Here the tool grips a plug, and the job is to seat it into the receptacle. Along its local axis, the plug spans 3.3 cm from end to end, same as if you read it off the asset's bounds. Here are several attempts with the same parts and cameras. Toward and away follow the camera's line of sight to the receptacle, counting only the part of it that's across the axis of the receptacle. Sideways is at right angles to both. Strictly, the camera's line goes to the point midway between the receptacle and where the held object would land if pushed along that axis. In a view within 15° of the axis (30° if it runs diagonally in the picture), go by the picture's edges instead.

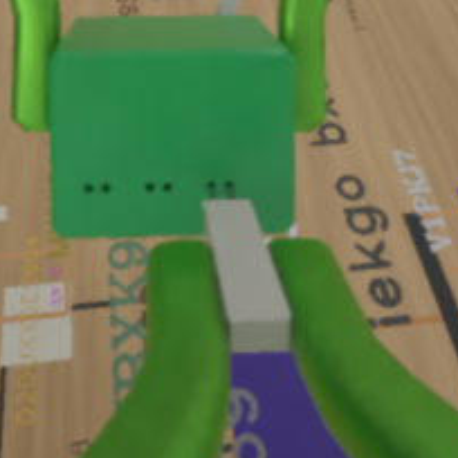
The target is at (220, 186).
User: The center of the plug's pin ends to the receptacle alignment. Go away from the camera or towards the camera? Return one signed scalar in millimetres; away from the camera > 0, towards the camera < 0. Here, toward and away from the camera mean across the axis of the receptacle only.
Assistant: 0.0
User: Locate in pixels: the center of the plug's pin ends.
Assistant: (219, 187)
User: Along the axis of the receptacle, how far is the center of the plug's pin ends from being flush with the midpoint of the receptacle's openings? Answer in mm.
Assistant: 0.3 mm

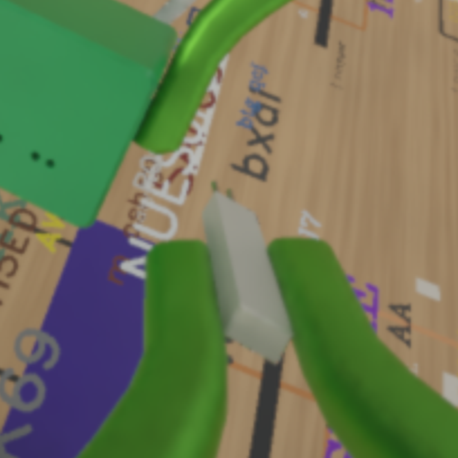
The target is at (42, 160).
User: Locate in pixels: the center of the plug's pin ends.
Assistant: (221, 187)
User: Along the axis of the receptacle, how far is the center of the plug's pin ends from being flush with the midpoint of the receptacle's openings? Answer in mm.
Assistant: 1.6 mm

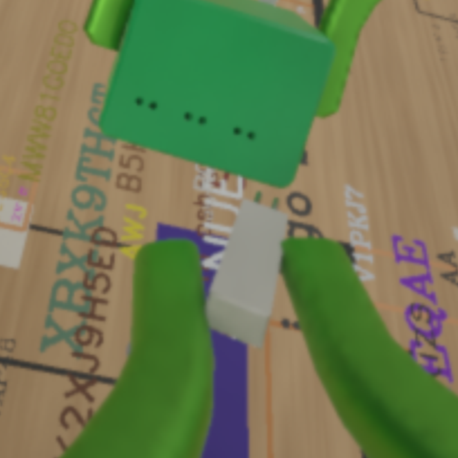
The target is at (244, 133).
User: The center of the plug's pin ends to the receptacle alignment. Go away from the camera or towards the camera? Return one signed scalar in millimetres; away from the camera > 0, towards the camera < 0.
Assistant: -2.3
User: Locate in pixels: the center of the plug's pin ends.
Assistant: (267, 197)
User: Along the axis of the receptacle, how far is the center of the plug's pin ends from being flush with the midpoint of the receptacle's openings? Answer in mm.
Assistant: 19.7 mm
